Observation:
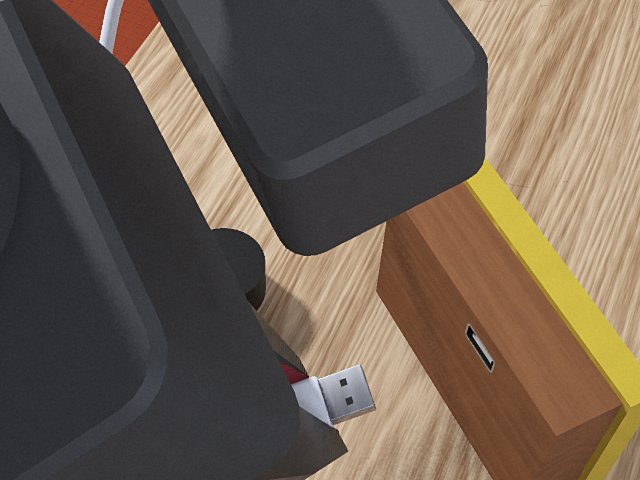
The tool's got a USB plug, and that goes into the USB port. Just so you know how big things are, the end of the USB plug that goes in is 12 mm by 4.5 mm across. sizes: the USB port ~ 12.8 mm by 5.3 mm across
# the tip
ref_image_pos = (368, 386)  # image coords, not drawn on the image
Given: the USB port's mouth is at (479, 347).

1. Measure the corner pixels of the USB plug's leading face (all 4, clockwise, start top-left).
(360, 363), (363, 368), (376, 410), (374, 405)

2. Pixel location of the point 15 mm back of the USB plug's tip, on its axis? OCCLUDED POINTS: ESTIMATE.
(314, 406)

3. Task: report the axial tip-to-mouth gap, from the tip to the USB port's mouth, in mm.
34.3 mm

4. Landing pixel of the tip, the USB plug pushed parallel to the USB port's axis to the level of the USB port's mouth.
(480, 337)

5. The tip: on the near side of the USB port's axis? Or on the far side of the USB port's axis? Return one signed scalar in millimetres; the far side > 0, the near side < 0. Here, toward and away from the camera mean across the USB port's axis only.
-3.3

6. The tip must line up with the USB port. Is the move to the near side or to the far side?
far side

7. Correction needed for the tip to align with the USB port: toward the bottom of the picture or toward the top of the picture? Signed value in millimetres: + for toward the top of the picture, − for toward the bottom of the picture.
-2.5

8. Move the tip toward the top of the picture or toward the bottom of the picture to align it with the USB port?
down

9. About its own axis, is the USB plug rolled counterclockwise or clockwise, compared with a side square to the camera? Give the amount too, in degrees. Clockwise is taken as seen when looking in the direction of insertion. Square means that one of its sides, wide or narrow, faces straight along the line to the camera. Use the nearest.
counterclockwise, 19°

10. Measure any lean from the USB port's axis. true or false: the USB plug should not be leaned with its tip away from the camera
false

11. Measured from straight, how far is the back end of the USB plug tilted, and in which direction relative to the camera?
19°, away from the camera

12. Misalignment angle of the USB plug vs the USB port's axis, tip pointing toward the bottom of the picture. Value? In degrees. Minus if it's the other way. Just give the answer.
4
